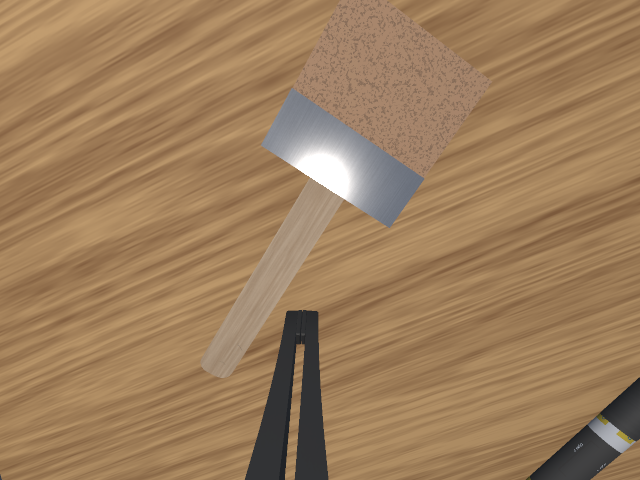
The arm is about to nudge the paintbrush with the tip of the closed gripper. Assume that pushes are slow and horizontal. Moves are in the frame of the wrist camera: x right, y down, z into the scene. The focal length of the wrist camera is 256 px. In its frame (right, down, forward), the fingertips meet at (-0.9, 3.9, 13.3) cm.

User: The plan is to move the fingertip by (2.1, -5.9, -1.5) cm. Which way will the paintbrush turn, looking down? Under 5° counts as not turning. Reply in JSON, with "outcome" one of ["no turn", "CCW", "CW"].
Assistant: {"outcome": "no turn"}
